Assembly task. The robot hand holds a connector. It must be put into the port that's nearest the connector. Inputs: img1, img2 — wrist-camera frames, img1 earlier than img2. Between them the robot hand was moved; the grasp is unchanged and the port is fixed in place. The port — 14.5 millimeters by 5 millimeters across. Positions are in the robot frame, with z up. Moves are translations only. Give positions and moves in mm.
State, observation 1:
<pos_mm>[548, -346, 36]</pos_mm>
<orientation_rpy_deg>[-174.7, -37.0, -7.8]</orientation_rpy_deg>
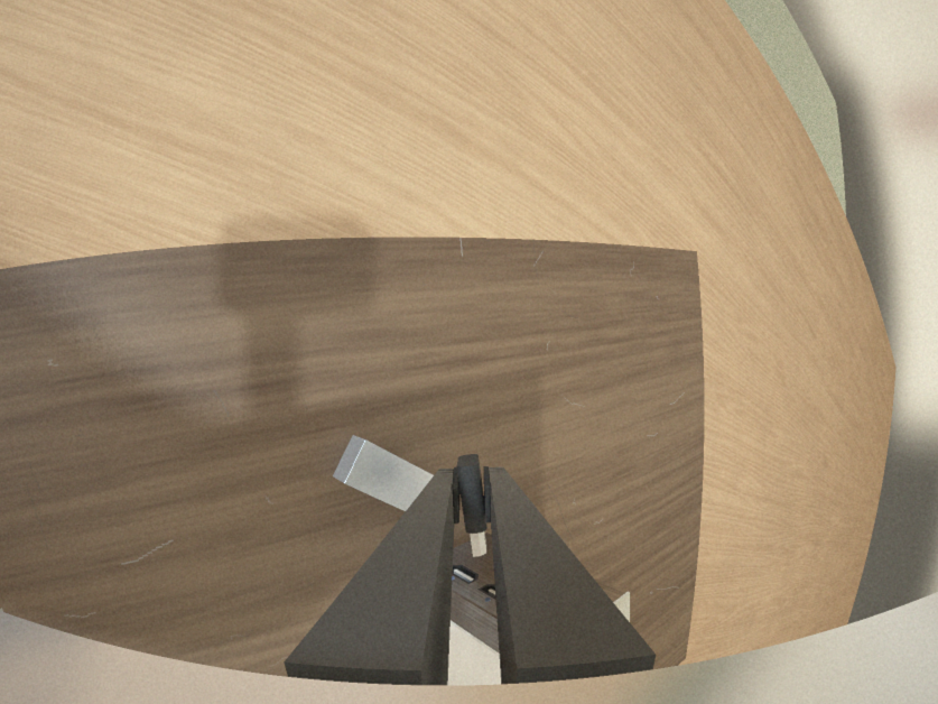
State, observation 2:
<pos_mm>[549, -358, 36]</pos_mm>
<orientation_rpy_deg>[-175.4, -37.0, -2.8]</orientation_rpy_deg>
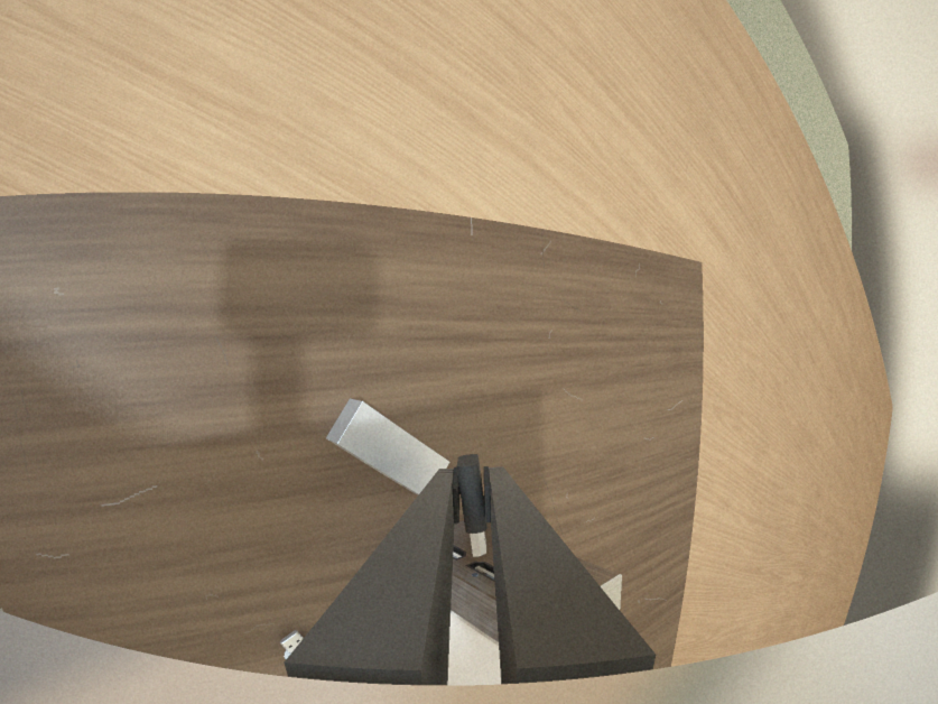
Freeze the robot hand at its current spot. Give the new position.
[549, -358, 36]
